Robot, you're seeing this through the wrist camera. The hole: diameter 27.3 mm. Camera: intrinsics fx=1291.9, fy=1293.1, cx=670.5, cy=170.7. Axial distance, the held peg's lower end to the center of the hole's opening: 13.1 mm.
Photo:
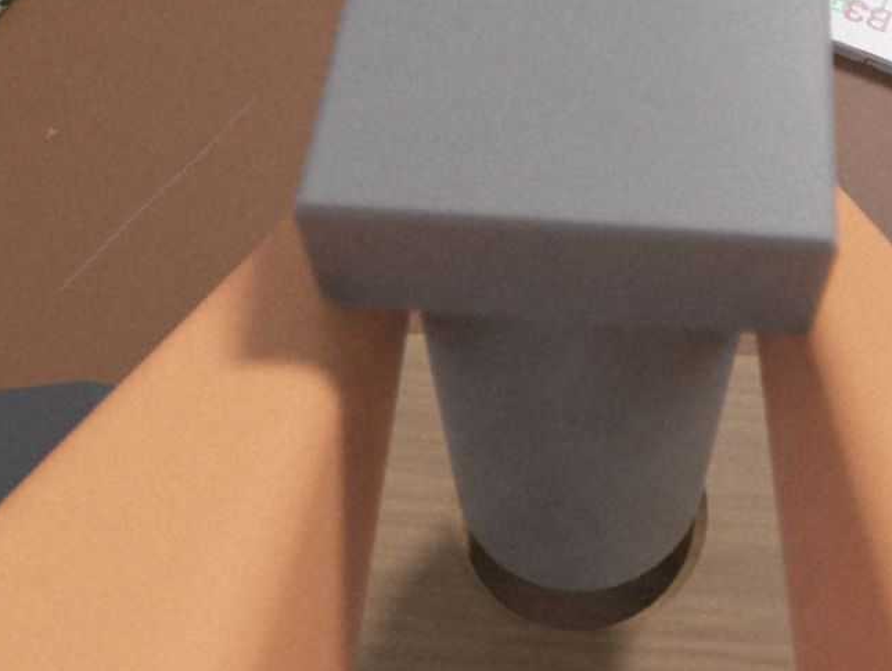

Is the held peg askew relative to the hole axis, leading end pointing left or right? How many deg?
0°
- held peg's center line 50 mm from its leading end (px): (585, 222)
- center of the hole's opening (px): (579, 507)
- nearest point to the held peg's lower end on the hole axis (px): (580, 466)
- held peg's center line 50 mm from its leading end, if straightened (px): (589, 222)
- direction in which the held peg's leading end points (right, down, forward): [-0.06, 0.56, 0.83]
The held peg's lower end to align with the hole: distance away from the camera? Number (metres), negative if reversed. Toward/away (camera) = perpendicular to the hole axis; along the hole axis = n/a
0.000
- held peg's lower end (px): (580, 465)
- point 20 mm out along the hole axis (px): (581, 441)
